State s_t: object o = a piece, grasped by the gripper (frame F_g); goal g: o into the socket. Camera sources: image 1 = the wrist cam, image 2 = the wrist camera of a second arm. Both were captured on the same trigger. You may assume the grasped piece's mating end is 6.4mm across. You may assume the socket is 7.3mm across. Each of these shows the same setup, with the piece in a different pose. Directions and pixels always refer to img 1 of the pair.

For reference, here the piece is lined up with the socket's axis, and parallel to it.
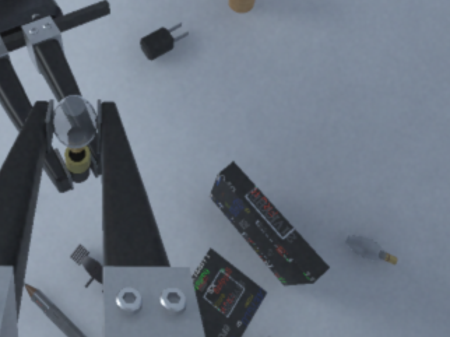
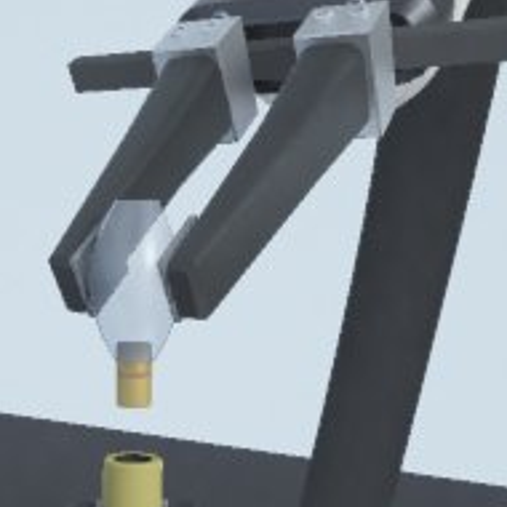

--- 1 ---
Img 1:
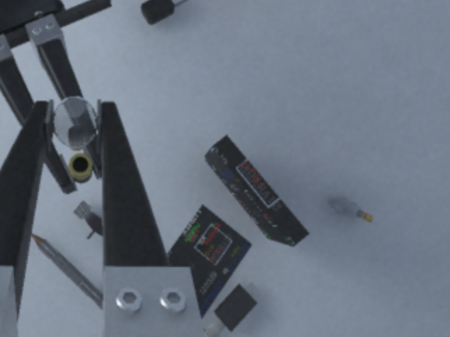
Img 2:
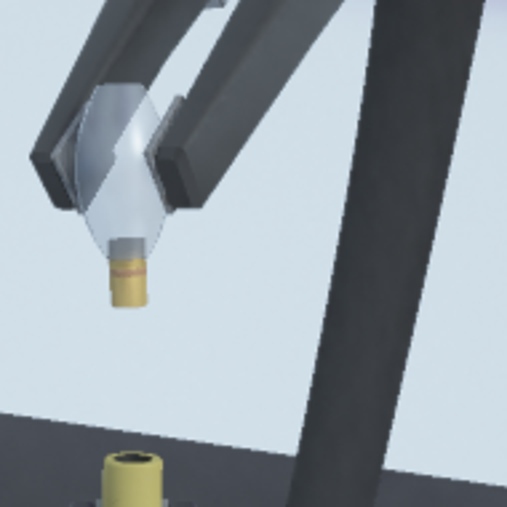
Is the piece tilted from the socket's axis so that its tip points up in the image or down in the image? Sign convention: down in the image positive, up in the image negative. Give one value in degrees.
+7

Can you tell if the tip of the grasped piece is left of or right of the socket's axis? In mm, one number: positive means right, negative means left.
-0.8

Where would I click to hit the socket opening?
(80, 164)

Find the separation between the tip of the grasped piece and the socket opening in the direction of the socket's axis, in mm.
27.9 mm
